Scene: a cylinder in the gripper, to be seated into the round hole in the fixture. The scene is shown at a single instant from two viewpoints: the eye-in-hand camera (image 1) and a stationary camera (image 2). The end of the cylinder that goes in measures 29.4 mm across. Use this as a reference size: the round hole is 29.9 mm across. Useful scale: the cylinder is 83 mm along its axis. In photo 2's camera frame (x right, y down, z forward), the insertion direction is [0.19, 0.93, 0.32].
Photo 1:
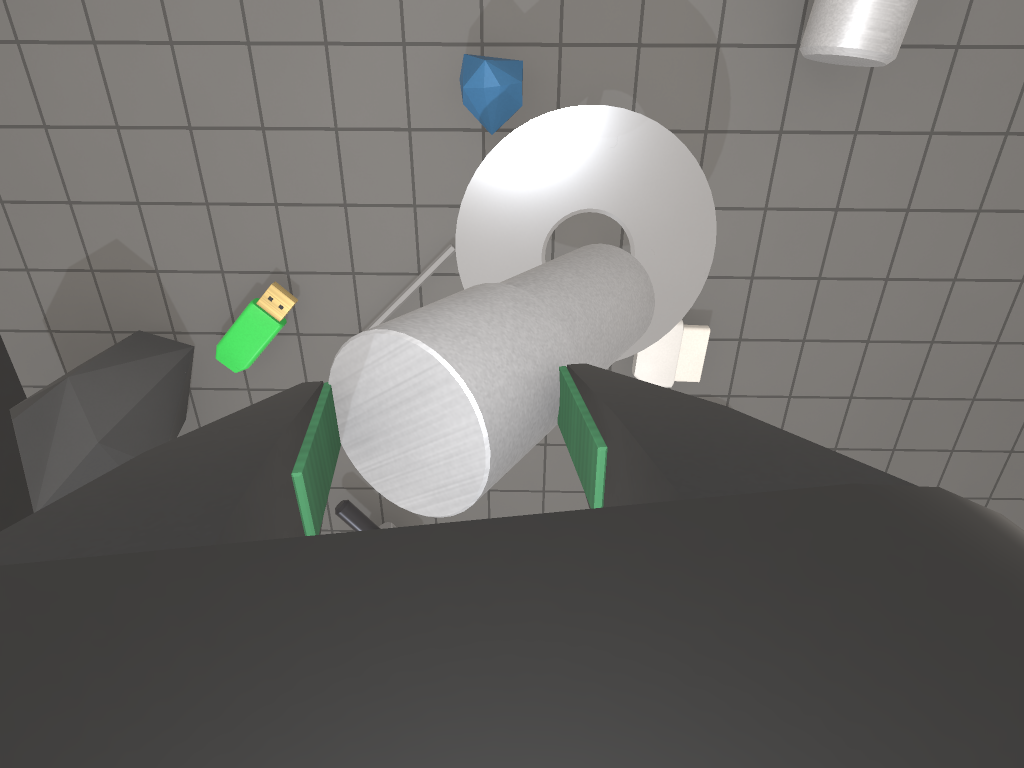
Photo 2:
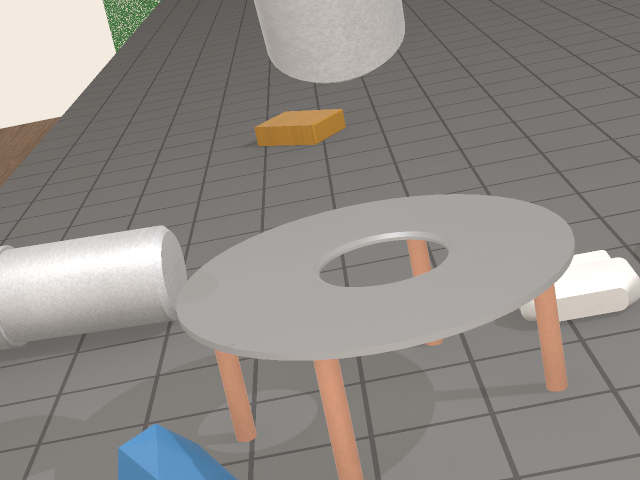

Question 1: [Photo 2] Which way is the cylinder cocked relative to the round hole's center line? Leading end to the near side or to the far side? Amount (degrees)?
far side, 29.2°
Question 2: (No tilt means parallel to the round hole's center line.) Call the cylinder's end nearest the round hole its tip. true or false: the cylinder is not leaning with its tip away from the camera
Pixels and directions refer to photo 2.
false
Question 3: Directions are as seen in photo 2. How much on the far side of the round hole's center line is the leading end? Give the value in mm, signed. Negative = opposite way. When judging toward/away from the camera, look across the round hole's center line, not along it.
-0.8
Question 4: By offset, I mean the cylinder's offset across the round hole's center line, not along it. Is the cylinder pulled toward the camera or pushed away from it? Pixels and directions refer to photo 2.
pulled
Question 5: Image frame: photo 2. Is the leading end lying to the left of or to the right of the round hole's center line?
left
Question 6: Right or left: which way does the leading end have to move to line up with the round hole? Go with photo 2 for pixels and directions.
right
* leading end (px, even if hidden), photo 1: (603, 297)
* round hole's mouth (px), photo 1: (588, 256)
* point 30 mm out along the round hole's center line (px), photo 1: (597, 281)
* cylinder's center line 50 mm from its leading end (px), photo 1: (509, 358)
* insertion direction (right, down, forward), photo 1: [0.02, -0.44, 0.90]
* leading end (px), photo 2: (337, 43)
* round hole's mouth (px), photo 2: (382, 257)
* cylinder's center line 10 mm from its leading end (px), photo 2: (329, 4)
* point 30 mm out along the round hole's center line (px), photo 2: (358, 130)
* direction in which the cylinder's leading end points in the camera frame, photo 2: [0.17, 0.65, 0.74]
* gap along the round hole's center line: 49.7 mm
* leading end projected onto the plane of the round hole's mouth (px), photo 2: (378, 260)
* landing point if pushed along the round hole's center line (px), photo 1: (585, 253)
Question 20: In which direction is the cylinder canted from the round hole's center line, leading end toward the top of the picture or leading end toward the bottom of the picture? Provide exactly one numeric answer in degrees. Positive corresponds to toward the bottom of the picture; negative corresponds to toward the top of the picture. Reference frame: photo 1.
1.3
